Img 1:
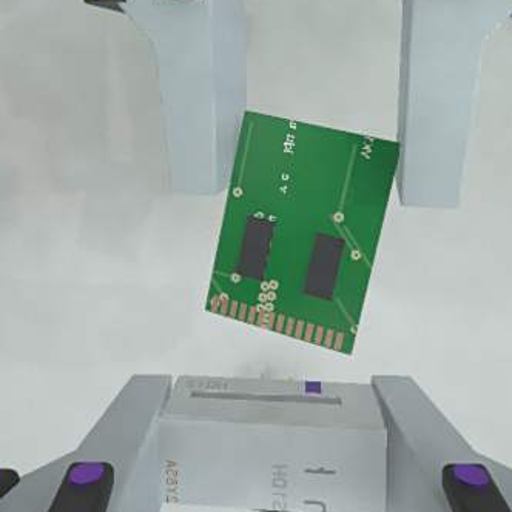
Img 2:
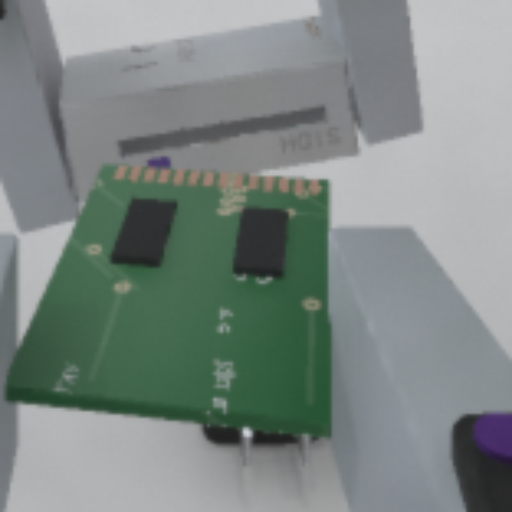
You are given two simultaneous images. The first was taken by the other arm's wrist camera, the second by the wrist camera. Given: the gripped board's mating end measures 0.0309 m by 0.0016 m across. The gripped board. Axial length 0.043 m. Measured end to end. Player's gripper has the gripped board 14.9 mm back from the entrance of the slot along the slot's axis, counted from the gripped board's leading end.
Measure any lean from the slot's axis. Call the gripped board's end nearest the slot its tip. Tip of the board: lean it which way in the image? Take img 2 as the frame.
Left
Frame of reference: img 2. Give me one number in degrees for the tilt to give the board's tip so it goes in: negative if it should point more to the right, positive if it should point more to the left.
+11°
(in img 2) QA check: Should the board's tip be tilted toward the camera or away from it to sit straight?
The tip should be tilted 4° toward the camera.
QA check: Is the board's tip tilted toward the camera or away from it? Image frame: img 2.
The tip is tilted 4° away from the camera.
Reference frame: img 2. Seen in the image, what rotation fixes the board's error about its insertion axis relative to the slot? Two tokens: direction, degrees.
anticlockwise 8
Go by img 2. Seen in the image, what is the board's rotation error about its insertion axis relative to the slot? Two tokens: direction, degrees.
clockwise 8
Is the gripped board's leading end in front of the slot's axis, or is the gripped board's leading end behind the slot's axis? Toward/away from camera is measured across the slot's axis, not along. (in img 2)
In front
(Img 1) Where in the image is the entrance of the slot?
[264, 397]
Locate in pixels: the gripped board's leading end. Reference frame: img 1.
[276, 331]
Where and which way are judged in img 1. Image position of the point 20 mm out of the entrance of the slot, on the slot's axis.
[264, 303]
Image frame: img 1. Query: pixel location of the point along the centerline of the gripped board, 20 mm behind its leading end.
[296, 238]
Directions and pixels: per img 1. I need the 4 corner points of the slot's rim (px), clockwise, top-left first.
[190, 390], [340, 397], [341, 404], [188, 396]
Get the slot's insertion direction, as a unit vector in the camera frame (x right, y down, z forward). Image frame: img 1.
[0.00, 1.00, 0.04]
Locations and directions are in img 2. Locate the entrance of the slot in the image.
[223, 131]
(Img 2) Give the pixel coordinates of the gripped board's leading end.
[214, 176]
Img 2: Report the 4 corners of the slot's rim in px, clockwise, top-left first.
[117, 141], [325, 106], [327, 121], [120, 156]
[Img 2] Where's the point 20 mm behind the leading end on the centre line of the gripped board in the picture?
[194, 264]
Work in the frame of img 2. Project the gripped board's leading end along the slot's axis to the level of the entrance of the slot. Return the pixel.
[205, 123]
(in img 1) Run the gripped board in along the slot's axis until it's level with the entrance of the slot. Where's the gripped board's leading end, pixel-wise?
[275, 402]
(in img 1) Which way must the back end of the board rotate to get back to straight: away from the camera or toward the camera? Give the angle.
Away from the camera, 4°
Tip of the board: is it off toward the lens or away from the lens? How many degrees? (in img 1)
Away from the lens, 4°
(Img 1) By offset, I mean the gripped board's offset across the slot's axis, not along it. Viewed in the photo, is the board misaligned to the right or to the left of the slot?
Right
